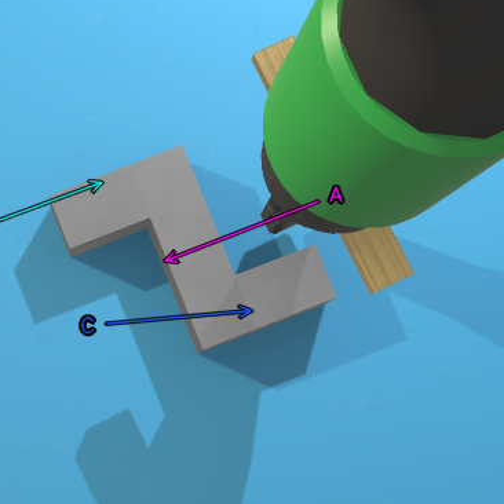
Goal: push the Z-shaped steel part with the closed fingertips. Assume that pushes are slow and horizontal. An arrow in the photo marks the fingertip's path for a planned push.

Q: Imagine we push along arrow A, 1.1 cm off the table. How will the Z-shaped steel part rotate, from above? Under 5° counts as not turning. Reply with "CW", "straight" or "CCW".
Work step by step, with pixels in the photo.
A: The push goes from [318, 201] to [165, 260].
In the photo, it goes mostly left.
The center of mass is at [189, 250].
The push's line passes through the center of mass.
Pushing left, through the center of mass, slides it with almost no turn.
Answer: straight
